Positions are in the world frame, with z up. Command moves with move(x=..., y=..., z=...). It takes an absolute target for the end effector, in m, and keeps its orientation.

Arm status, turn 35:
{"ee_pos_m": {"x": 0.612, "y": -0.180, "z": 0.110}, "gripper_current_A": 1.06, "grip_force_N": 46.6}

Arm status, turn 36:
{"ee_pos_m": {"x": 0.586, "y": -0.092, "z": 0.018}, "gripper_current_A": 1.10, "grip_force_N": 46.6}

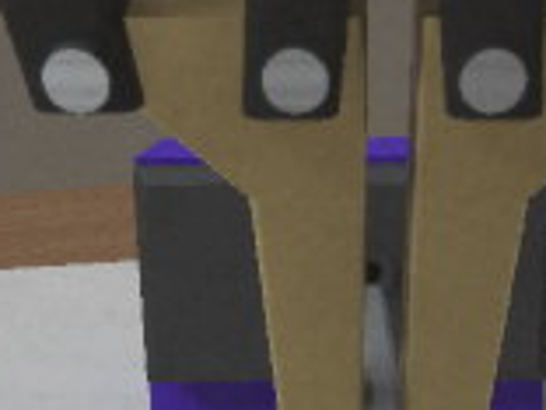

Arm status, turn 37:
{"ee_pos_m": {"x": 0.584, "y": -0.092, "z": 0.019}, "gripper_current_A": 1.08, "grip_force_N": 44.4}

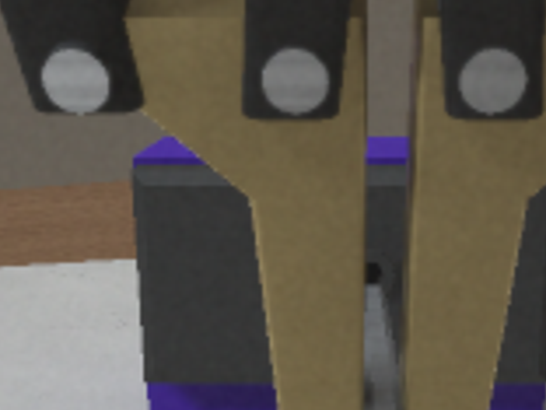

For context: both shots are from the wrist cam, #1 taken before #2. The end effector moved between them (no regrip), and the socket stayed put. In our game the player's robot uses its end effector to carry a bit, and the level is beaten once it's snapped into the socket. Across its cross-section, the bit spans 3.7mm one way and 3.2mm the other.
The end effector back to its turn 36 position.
move(x=0.586, y=-0.092, z=0.018)
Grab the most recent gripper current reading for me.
1.08 A
